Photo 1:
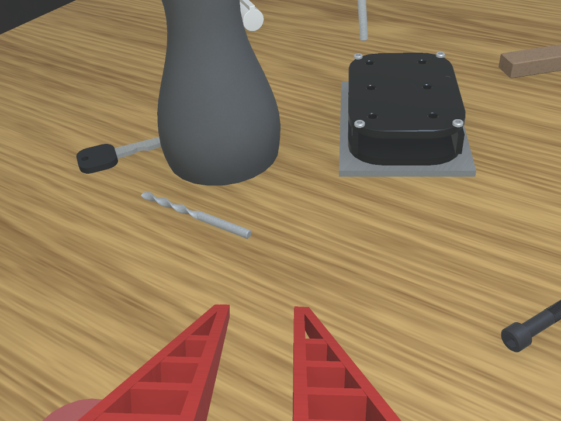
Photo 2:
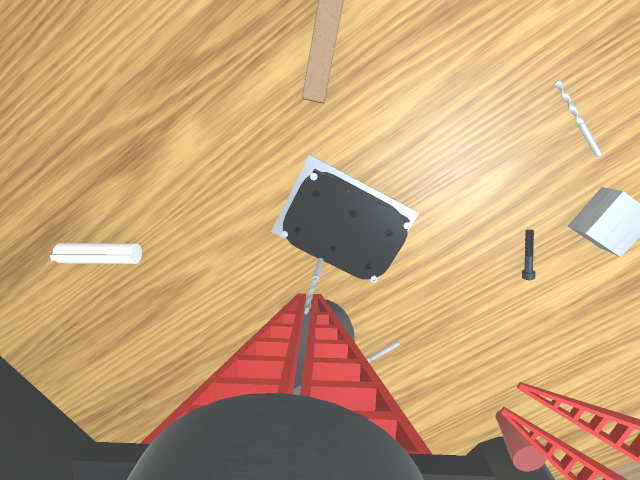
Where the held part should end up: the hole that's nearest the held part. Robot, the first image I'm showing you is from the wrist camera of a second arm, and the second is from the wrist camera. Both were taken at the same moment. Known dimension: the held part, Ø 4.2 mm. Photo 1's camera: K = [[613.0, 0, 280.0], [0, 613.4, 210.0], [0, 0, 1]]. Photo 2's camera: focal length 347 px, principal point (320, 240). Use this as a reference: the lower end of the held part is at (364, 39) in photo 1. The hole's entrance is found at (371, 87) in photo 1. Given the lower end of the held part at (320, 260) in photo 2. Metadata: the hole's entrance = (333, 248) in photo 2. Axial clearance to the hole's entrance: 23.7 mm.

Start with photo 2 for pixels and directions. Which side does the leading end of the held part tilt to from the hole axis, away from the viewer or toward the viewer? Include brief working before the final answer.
Leading end at (320, 260)
50 mm back along its center line: (310, 297)
If it were straight, that would be at (318, 294)
The difference has a component of 3.7 px away from the viewer
At about 1.69 px/mm, that's 3.7 / 1.69 = 2.2 mm
Its rear end leans asin(2.2 / 50) = 3° that way, so its leading end points toward the viewer
Final answer: Toward
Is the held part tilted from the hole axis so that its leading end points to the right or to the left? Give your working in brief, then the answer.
Leading end at (320, 260)
50 mm back along its center line: (310, 297)
If it were straight, that would be at (318, 294)
The difference has a component of 7.8 px to the left
At about 1.86 px/mm, that's 7.8 / 1.86 = 4.2 mm
Its rear end leans asin(4.2 / 50) = 5° that way, so its leading end points to the right
Final answer: Right
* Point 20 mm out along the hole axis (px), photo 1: (372, 52)
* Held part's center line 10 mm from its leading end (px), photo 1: (362, 20)
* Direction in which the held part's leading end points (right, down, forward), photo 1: [0.13, 0.81, 0.58]
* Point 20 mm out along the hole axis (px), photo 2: (333, 258)
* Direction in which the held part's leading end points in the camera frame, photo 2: [0.11, -0.34, 0.93]
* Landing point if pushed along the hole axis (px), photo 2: (321, 249)
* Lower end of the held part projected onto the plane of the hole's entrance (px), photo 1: (362, 80)
